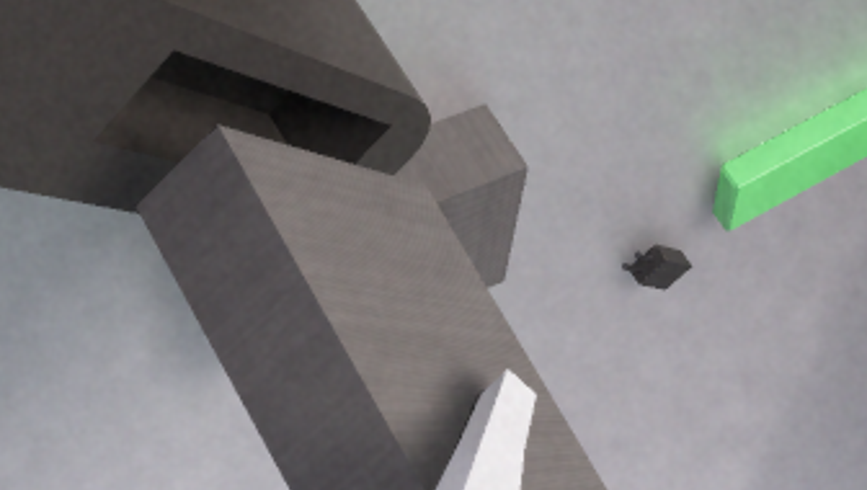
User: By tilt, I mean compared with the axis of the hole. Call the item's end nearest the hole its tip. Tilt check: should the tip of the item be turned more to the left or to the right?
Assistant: left
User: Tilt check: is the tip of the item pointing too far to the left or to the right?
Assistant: right
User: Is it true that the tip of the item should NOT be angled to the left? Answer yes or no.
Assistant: no
